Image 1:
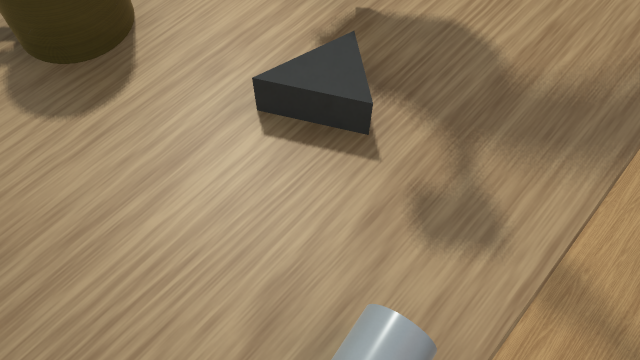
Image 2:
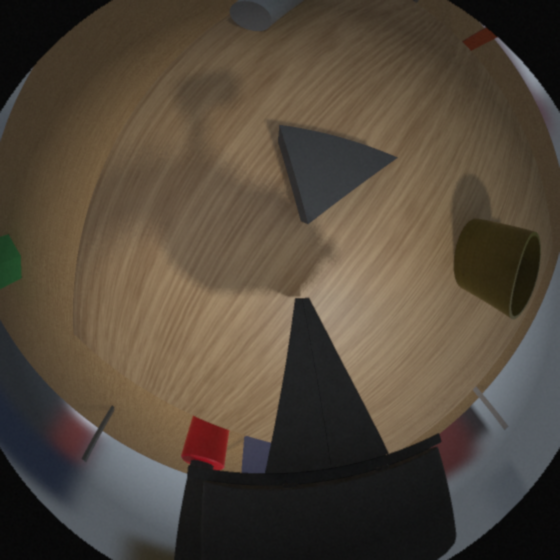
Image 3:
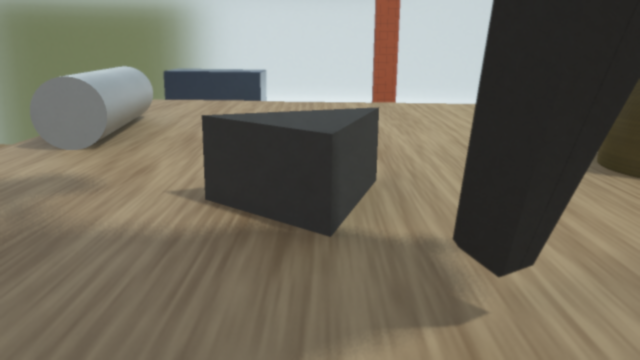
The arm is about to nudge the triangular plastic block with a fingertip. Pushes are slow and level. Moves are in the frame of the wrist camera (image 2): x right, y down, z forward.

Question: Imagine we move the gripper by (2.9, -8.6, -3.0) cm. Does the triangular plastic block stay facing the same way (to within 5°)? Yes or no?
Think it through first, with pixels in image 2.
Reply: The push goes from (301, 303) to (345, 180).
In image 2, it goes mostly up.
The center of mass is at (326, 169).
The push's line passes right of the center of mass.
Pushing up, right of the center of mass, turns it counterclockwise.
Answer: No
